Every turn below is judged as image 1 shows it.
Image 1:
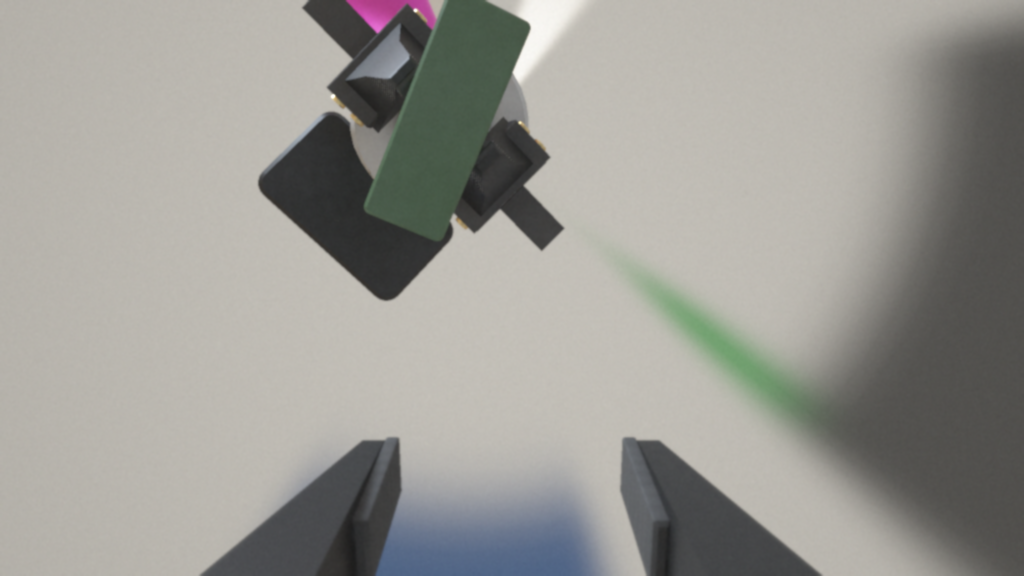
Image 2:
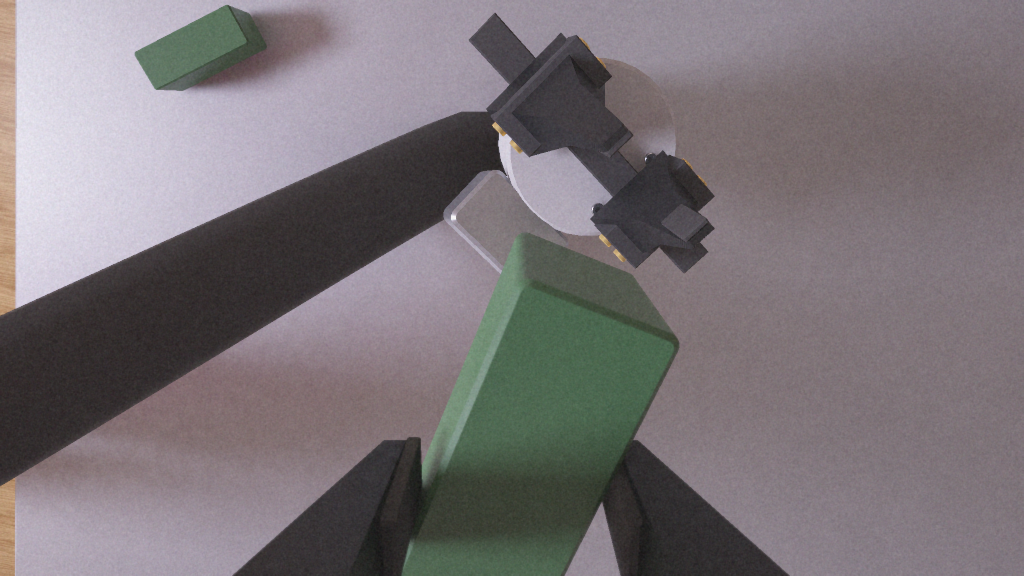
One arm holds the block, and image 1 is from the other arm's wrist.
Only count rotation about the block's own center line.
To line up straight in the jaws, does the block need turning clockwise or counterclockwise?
Clockwise
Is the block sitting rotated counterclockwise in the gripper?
Yes
